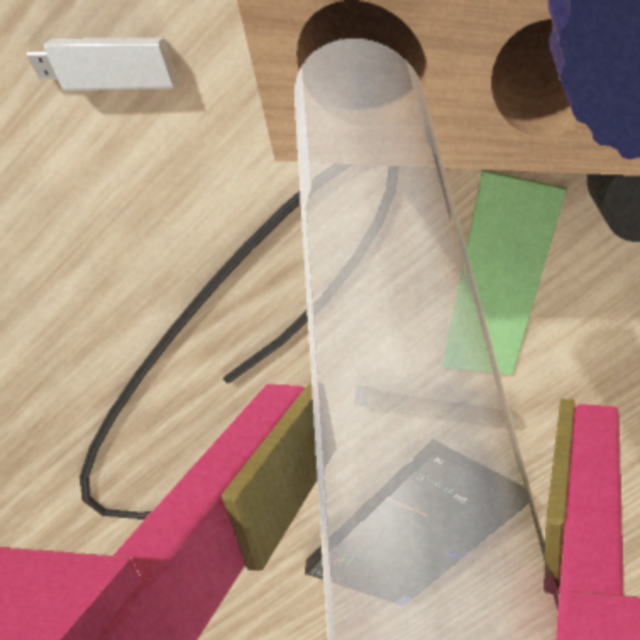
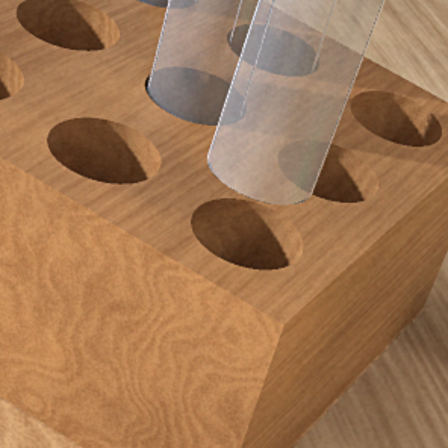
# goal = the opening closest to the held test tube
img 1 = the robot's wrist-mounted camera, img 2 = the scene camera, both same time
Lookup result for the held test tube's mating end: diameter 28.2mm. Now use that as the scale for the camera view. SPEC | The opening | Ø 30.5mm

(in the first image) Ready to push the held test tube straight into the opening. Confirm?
Not yet. Tilt the held test tube's tail end 6° left, pivoting on its tip. Shift the held test tube 1.5 mm to the far side. Then guide it straight in.
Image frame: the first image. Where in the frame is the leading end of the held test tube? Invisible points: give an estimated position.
[362, 102]
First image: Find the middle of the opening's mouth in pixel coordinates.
[364, 69]
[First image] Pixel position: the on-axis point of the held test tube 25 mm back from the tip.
[373, 169]
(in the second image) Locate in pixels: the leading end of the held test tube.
[259, 177]
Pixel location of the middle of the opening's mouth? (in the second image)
[247, 233]
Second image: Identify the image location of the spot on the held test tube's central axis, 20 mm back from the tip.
[283, 109]
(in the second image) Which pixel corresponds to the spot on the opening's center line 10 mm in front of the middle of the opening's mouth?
[257, 203]
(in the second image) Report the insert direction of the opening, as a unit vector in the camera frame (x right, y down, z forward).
[-0.32, 0.73, 0.60]
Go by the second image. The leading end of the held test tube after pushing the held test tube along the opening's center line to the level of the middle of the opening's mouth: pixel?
[242, 230]
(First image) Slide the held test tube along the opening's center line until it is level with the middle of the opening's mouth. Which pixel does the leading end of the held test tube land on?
[363, 62]
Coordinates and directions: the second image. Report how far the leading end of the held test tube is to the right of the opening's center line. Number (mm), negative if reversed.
-1.5
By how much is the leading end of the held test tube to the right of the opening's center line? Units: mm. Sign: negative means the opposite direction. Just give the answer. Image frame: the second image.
-1.5
